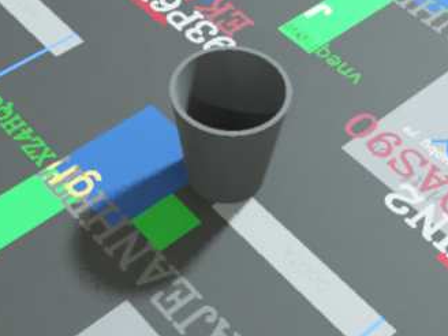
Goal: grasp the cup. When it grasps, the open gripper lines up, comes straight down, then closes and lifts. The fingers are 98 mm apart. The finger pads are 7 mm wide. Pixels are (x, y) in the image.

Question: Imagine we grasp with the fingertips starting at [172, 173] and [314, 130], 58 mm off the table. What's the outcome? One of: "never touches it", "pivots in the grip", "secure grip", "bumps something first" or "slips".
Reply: slips
